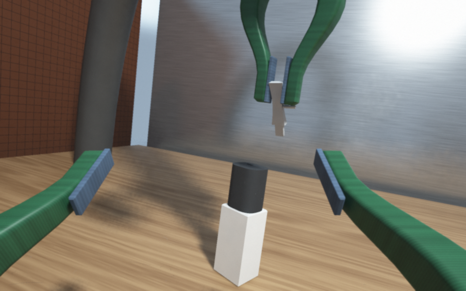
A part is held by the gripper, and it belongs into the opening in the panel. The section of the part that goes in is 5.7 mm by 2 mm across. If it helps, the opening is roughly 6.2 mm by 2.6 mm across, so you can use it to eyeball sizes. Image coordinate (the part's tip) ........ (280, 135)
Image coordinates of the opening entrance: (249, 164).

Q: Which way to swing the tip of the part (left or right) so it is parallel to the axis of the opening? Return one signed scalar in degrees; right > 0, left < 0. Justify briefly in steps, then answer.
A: Tip at (280, 135)
30 mm back along its center line: (277, 91)
If it were straight, that would be at (286, 90)
The difference has a component of 9.7 px left
At about 1.57 px/mm, that's 9.7 / 1.57 = 6.2 mm
Its rear end leans asin(6.2 / 30) = 12° that way, so its tip points right
Answer: -12
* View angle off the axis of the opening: 80 degrees
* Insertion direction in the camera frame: [-0.13, 0.98, 0.12]
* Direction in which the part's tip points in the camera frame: [0.13, 0.89, 0.43]
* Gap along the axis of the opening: 27.7 mm
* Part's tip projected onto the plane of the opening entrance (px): (274, 175)
